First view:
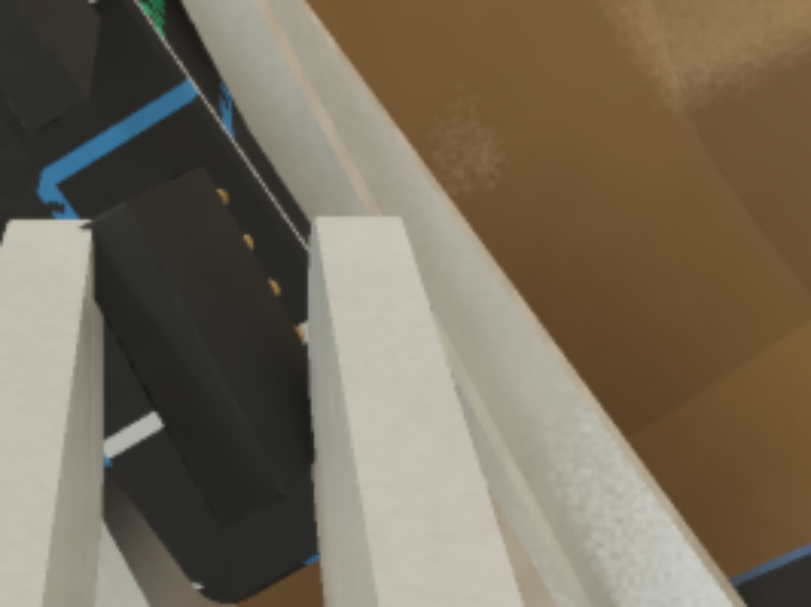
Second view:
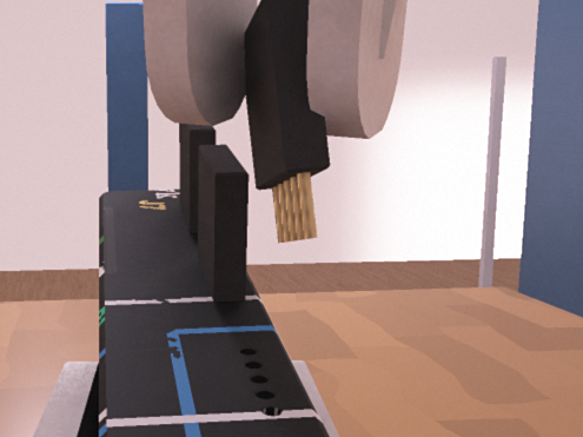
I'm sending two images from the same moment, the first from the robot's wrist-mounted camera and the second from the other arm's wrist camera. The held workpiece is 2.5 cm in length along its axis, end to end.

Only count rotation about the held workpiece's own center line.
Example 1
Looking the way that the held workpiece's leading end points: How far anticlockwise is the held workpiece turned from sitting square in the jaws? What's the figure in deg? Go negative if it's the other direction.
30
